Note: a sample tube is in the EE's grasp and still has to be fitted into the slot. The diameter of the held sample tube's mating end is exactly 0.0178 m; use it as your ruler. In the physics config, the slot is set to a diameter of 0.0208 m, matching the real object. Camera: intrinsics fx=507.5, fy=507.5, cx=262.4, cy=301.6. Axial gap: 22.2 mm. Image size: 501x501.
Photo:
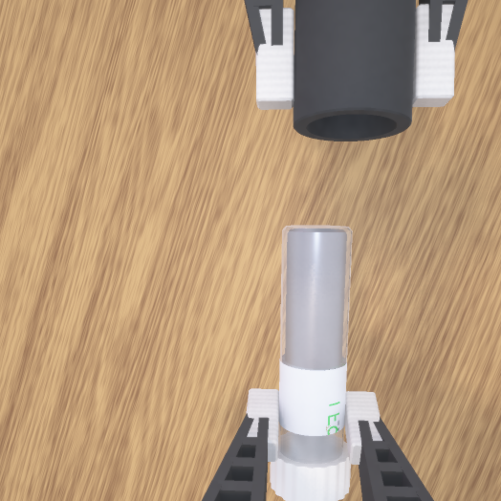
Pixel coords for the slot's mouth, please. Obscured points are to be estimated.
(351, 127)
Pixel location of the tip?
(317, 226)
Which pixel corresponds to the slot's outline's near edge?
(353, 114)
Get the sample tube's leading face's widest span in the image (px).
63 px
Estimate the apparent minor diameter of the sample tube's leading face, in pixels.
3 px
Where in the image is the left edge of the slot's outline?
(306, 128)
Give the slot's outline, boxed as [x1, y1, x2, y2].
[306, 114, 397, 138]
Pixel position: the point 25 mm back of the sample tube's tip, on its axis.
(314, 322)
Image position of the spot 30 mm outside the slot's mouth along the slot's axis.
(347, 257)
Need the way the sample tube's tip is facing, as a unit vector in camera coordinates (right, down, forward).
[0.01, -0.98, -0.19]
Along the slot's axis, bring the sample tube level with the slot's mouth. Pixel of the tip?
(319, 137)
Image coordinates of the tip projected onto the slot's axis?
(348, 223)
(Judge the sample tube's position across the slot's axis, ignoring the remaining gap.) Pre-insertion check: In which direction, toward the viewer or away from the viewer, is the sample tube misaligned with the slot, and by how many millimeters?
Away from the viewer, 8 mm
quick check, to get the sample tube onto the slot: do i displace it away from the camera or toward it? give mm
toward the camera, 8 mm
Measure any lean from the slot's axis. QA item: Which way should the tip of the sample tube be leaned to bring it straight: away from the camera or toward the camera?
The tip should be leaned 7° away from the camera.
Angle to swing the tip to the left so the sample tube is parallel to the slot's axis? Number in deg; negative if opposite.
+1
